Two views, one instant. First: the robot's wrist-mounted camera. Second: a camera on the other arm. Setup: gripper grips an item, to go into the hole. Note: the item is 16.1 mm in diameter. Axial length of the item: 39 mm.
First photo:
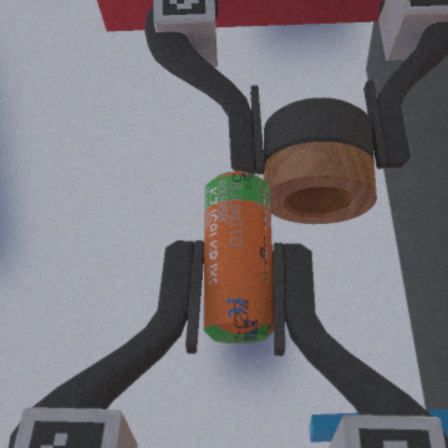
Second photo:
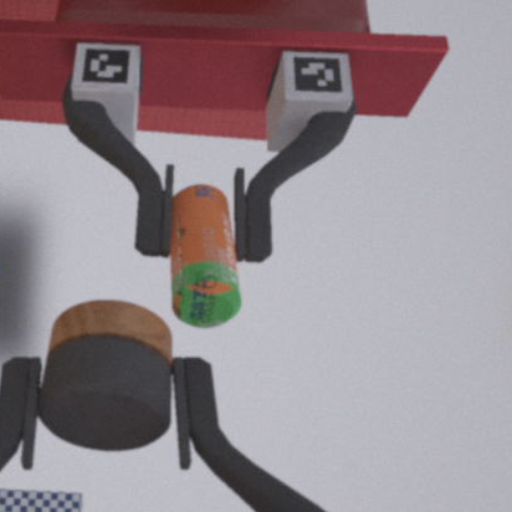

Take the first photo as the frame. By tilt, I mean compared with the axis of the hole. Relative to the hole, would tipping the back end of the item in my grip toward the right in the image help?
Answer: No

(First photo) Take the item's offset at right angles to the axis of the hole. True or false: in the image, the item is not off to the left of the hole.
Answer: False

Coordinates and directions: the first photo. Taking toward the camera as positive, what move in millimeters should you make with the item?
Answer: -13 mm
